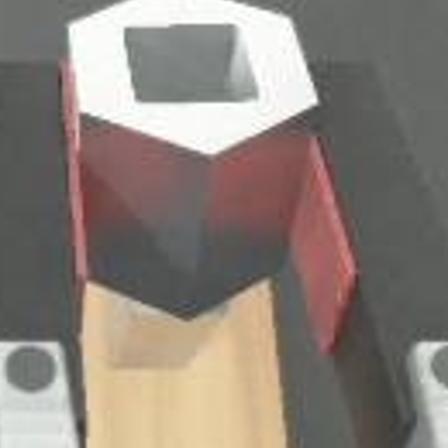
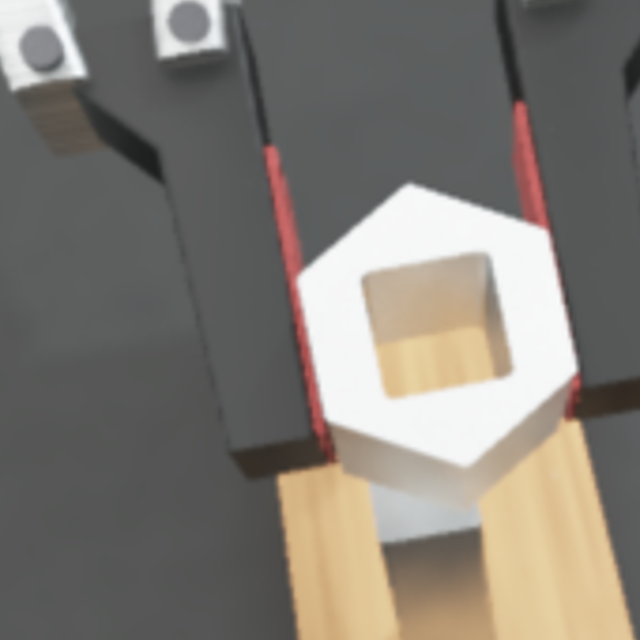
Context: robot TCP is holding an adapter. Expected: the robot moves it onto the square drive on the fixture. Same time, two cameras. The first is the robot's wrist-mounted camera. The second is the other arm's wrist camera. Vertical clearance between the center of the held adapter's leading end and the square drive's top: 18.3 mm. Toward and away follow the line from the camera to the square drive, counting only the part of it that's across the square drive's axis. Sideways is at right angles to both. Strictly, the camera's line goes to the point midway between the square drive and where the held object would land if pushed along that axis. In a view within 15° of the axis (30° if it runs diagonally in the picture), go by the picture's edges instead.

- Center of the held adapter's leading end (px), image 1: [170, 228]
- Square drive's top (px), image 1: [178, 267]
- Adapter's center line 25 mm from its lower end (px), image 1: [187, 73]
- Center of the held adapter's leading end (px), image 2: [438, 391]
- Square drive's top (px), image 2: [422, 492]
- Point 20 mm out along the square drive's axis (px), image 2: [404, 388]
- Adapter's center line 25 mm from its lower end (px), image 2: [437, 329]
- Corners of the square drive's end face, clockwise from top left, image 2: [364, 460], [465, 442], [482, 525], [378, 544]
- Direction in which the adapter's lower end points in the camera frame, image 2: [-0.05, 0.10, 0.99]
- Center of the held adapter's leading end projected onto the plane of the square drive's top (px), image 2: [452, 486]
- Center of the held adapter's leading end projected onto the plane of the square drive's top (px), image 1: [151, 268]
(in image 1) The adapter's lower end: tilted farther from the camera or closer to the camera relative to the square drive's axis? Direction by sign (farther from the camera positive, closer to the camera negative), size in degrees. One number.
-21.7
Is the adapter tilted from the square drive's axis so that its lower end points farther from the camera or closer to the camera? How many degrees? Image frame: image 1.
Closer, 21.7°
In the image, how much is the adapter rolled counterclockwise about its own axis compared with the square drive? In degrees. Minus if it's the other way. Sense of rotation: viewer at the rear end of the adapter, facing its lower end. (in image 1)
1.5
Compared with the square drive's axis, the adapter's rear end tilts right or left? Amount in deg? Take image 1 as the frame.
Left, 13.0°
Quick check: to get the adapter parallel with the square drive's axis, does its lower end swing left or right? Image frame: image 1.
Left
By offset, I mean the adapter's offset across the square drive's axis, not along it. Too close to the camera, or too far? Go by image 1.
Too close.
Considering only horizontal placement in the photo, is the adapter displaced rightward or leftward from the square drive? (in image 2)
It's displaced rightward.
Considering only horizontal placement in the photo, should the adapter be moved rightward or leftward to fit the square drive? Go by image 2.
It should be moved leftward.
